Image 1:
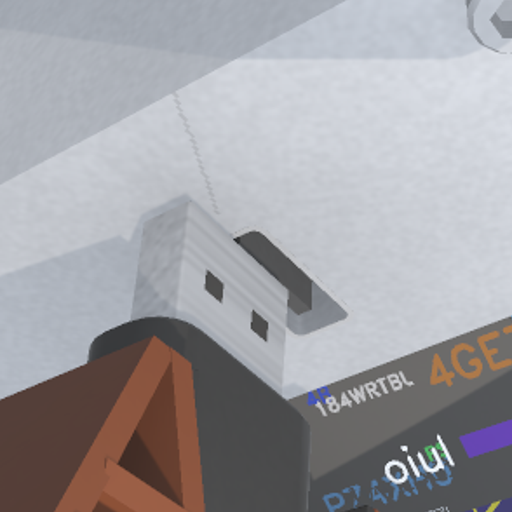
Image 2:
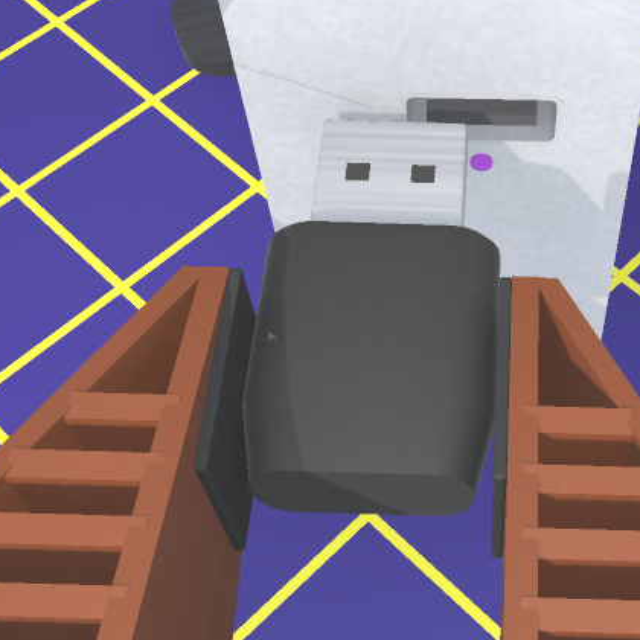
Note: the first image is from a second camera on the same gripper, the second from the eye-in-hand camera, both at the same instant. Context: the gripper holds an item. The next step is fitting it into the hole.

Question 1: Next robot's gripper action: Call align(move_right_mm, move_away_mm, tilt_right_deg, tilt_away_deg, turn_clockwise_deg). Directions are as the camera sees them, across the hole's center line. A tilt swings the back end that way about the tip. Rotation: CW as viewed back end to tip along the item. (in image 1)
align(4.7, 5.4, 1, 0, 0)
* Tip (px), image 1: (218, 256)
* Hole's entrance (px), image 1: (278, 285)
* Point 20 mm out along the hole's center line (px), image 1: (269, 506)
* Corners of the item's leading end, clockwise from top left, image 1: (142, 220), (190, 197), (290, 289), (243, 308)
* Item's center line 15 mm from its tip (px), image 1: (201, 424)
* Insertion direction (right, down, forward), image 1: [0.00, -0.85, 0.53]
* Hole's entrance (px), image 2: (481, 119)
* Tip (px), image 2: (397, 137)
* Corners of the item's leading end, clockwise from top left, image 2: (323, 116), (467, 121), (468, 156), (329, 151)
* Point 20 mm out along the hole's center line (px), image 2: (477, 316)
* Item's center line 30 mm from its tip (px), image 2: (366, 459)
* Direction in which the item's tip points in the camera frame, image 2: [0.02, -0.84, 0.54]
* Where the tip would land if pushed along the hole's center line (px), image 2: (398, 120)
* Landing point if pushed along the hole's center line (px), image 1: (220, 236)
